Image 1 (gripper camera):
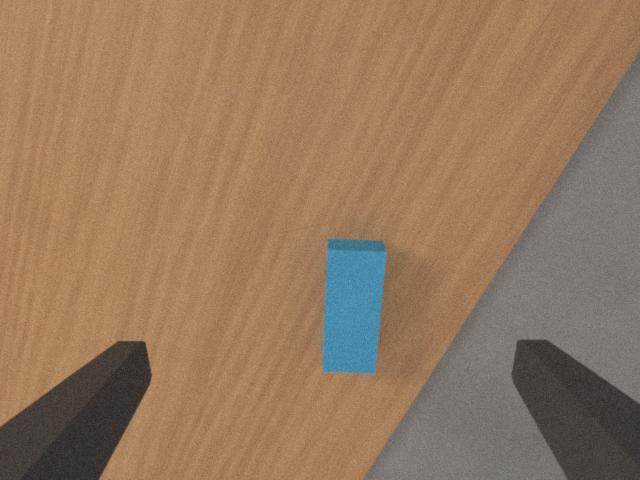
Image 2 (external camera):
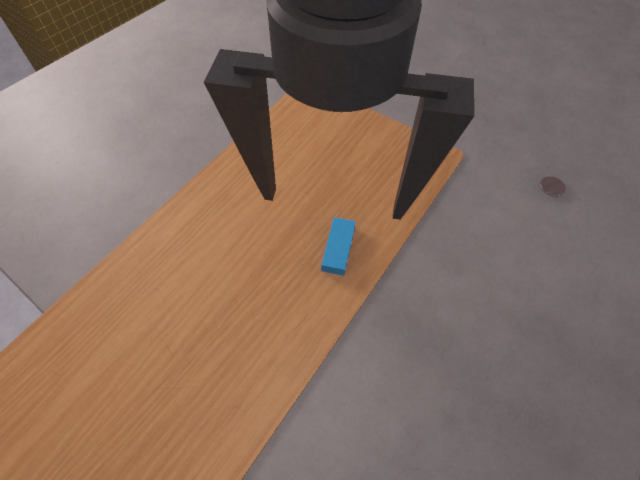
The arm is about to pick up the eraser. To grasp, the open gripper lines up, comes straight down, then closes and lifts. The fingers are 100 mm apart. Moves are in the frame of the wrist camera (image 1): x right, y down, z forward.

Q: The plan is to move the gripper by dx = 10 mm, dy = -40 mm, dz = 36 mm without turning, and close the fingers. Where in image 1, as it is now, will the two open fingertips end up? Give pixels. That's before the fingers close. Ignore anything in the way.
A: (217, 219) and (492, 217)

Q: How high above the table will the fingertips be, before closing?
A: 4 mm

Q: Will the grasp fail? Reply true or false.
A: true
